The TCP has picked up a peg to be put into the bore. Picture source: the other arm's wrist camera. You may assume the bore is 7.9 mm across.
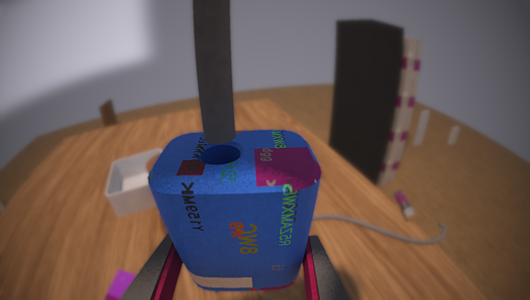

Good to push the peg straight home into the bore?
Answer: Yes. It's lined up and straight, so push it straight in.
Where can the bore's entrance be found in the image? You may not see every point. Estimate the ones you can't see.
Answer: (220, 151)
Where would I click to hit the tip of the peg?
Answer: (219, 136)
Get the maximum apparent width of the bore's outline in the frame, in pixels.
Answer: 41
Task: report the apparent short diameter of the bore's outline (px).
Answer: 20
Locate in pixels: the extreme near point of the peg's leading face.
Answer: (220, 143)
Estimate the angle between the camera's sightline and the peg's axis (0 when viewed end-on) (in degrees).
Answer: 65
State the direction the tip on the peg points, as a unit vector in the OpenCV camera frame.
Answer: [0.00, 0.87, 0.50]
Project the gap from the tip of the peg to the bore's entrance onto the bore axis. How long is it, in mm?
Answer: 3 mm
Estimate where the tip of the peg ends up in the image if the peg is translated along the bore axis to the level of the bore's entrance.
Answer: (221, 152)
